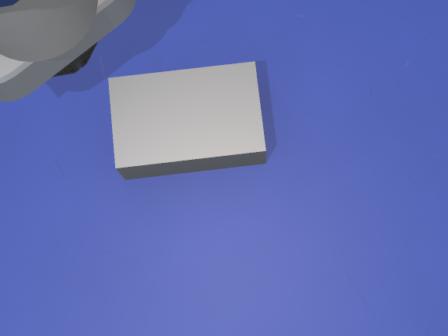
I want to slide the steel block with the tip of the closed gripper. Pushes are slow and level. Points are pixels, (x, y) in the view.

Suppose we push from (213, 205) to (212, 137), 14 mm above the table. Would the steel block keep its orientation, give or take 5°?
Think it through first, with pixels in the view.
In the view, it goes mostly up.
The center of mass is at (188, 121).
The push's line passes right of the center of mass.
Pushing up, right of the center of mass, turns it counterclockwise.
Answer: No.
